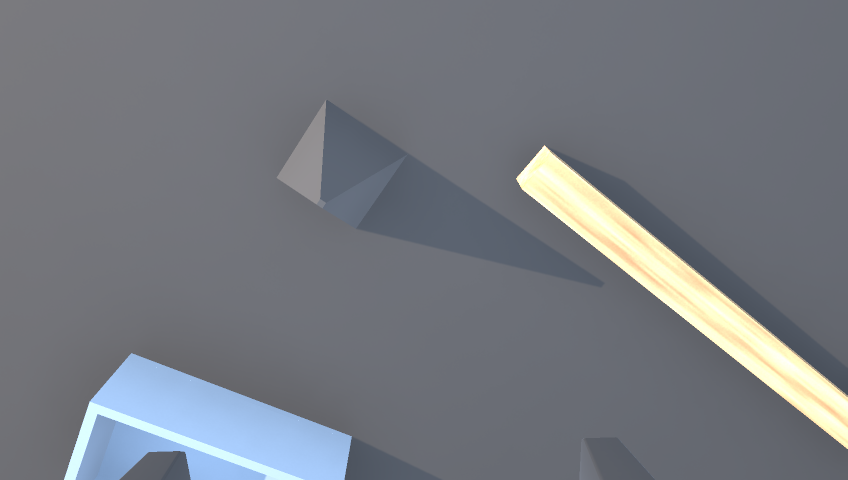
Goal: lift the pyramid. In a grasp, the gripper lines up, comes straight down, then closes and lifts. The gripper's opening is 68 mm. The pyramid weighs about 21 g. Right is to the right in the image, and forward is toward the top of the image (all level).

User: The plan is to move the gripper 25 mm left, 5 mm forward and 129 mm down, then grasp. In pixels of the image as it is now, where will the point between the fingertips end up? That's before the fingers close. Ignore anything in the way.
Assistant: (337, 217)

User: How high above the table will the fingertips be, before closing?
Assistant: 17 mm

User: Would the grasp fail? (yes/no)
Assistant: yes

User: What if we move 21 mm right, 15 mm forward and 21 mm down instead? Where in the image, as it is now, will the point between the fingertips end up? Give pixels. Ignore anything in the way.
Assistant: (497, 332)

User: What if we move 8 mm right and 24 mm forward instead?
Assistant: (429, 345)
